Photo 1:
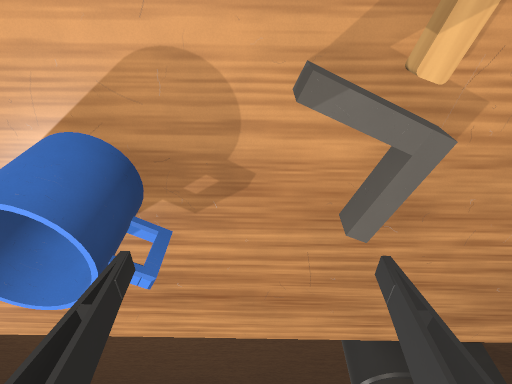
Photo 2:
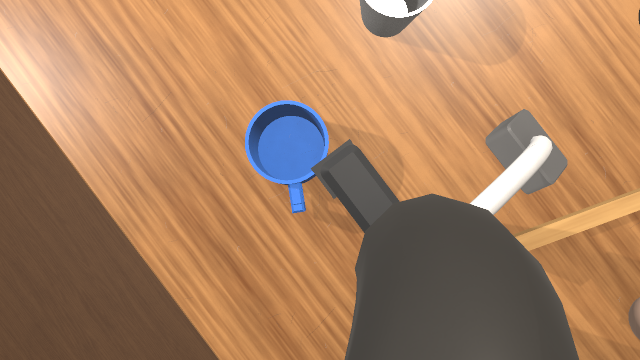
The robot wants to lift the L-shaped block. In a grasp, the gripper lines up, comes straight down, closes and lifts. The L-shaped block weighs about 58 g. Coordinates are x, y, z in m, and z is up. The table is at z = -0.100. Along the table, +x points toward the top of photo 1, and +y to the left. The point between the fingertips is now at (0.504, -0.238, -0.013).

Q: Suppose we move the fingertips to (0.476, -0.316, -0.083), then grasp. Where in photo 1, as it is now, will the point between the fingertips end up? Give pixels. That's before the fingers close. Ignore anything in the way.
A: (371, 214)

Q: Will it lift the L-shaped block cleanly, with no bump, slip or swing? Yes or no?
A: Yes

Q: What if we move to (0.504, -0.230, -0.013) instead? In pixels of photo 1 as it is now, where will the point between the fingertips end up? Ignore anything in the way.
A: (237, 262)

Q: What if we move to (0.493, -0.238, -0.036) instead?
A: (255, 244)

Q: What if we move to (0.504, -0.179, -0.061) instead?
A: (152, 198)

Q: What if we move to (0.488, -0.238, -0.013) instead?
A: (255, 286)

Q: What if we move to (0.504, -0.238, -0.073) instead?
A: (256, 187)

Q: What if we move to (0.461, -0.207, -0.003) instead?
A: (193, 336)

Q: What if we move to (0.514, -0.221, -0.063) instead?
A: (225, 181)
